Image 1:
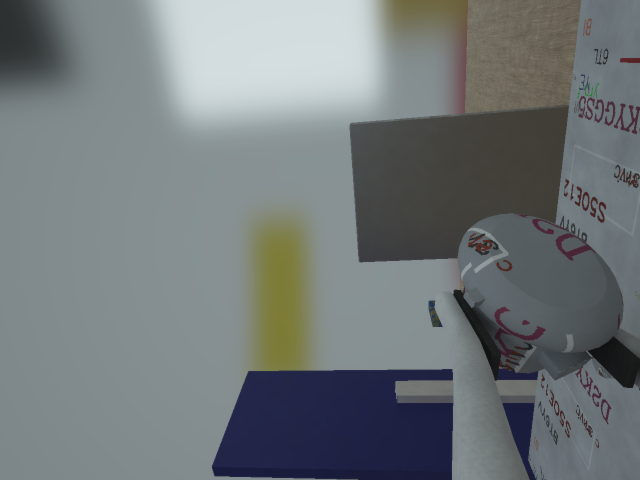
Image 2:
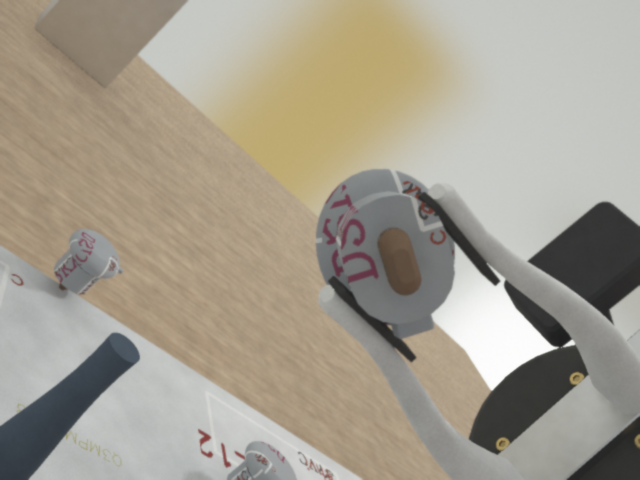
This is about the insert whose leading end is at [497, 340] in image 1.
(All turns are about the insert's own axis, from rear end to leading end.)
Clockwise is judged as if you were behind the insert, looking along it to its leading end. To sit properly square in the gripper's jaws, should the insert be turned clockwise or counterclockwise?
Clockwise

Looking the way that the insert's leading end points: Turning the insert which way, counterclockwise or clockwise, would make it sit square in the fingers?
Clockwise

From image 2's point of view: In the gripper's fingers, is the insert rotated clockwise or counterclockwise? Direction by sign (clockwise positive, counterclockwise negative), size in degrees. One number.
26
